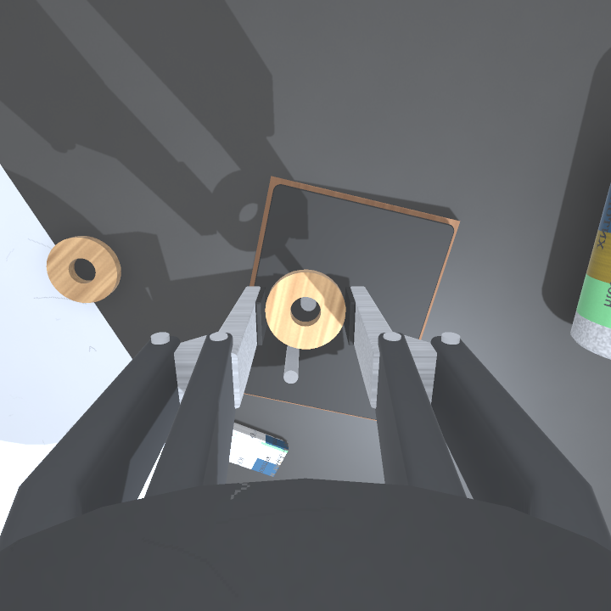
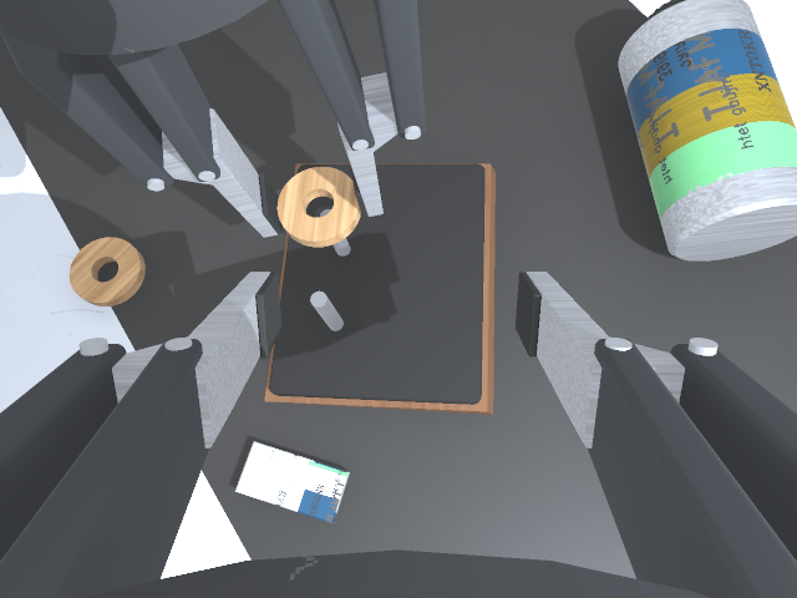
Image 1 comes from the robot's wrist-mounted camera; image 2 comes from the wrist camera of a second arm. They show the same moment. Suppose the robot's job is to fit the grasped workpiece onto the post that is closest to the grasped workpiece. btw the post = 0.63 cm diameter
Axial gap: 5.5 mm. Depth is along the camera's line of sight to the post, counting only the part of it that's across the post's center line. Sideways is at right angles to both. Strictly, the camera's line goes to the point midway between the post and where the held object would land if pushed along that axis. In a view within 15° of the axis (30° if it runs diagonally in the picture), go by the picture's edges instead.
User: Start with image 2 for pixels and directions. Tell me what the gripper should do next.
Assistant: It's lined up and straight, so push it straight on.
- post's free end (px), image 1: [308, 303]
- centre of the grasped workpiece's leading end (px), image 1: [305, 307]
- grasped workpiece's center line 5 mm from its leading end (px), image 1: [305, 311]
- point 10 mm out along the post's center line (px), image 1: [308, 311]
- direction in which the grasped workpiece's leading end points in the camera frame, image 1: [0.00, -0.28, 0.96]
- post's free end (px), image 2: [327, 216]
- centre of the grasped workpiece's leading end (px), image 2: [321, 210]
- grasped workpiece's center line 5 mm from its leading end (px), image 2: [318, 204]
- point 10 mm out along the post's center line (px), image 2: [322, 204]
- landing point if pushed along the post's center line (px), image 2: [324, 216]
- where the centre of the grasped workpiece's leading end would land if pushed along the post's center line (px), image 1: [305, 303]
